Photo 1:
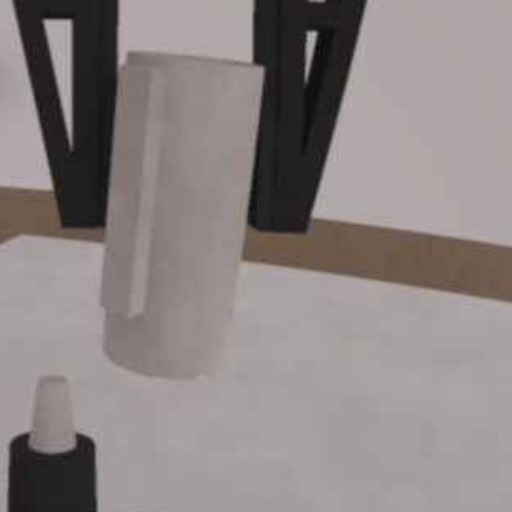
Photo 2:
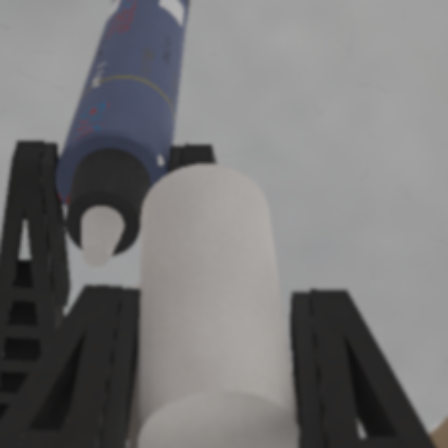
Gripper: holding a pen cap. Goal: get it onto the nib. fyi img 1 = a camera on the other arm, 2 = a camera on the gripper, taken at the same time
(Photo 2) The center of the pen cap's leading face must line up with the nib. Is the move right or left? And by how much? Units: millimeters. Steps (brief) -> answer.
Leading end at [205, 215], nib at [95, 255]
Gap along the axis ≈ 1.4 mm
Pushed straight on, it lands at [205, 210]
Its miss has a component of 102.5 px right
Scale that way ≈ 7.57 px/mm
Offset = 102.5 / 7.57 = 13.5 mm
Answer: 13.5 mm left
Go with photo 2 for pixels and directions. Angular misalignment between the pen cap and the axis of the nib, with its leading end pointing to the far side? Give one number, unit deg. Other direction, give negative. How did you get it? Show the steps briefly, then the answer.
Leading end at [205, 215]
30 mm back along its center line: [215, 386]
If it were straight, that would be at [199, 356]
The difference has a component of 30.2 px to the far side
At about 7.49 px/mm, that's 30.2 / 7.49 = 4.0 mm
Its tail end leans asin(4.0 / 30) = 8° that way, so its leading end points to the near side
Answer: -8
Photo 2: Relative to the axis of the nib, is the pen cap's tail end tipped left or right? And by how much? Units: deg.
4° right
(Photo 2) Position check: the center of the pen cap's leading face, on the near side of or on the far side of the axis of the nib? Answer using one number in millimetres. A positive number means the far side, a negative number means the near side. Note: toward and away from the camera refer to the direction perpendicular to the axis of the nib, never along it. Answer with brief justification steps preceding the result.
Photo 2: leading end at [205, 215], nib at [95, 255]
Photo 1: leading end at [164, 353], nib at [52, 379]
Let g be the gap along the axis, d the offset away from photo 2's camera, and s the offset to the right in photo 2
s ≈ 13.5 mm
In photo 2 it looks -8.1 mm out along the axis: 0.53 g + 0.84 d - 0.08 s = -8.1
In photo 1 it looks 3.5 mm out along the axis: 0.96 g - 0.28 d - 0.03 s = 3.5
Solving: g = 1.4 mm, d = -9.2 mm
Answer: -9.2
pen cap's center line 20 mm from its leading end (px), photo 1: [181, 204]
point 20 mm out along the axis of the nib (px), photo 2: [77, 344]
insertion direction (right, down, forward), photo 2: [0.02, -0.43, 0.90]
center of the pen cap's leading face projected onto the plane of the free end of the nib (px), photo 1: [163, 363]
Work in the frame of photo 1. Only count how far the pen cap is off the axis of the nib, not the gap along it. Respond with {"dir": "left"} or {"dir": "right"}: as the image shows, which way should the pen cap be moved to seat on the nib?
{"dir": "left"}
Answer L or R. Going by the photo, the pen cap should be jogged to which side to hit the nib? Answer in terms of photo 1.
L
